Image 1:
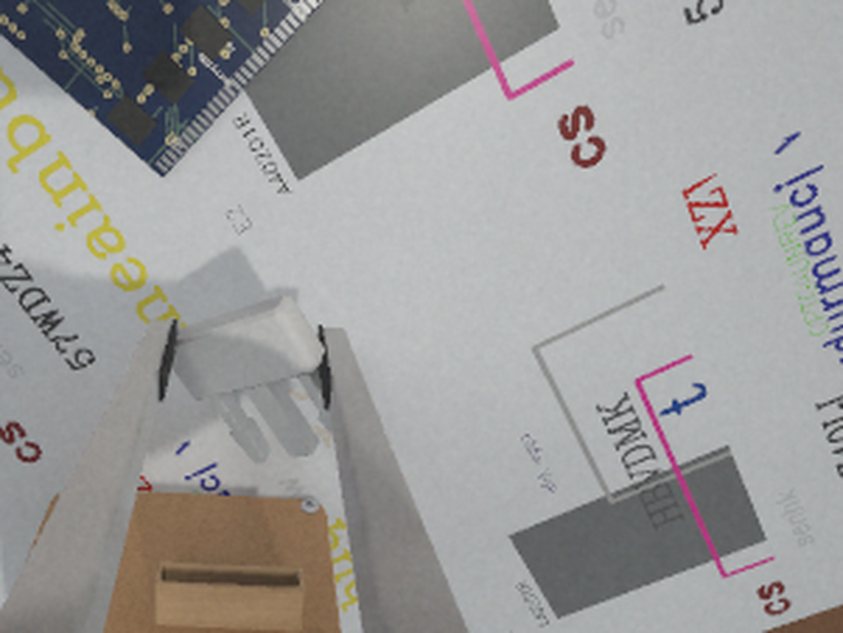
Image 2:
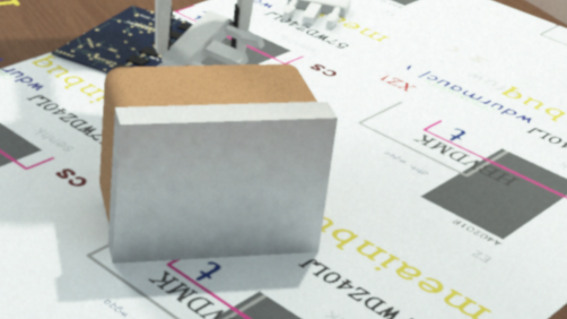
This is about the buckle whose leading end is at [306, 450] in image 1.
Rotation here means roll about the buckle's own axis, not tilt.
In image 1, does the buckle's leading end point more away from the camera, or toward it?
Away
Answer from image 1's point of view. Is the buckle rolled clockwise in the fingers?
Yes
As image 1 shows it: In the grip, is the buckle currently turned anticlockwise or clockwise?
Clockwise
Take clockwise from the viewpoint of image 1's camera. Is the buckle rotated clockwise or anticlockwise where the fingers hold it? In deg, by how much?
29° clockwise
